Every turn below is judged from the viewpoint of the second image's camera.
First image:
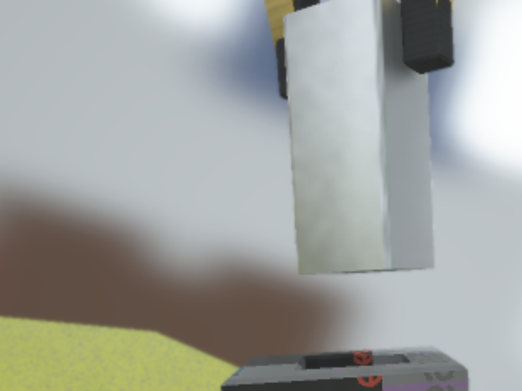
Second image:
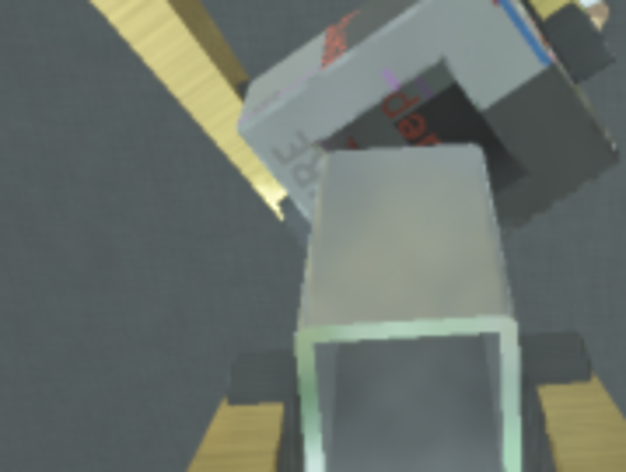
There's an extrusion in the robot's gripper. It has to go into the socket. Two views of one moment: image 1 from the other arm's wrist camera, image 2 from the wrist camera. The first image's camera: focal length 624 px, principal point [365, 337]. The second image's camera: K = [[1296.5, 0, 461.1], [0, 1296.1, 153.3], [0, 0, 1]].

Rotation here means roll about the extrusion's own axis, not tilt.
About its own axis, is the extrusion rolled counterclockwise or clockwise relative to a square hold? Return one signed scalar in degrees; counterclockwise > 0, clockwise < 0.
0

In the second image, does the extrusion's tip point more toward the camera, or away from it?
Away
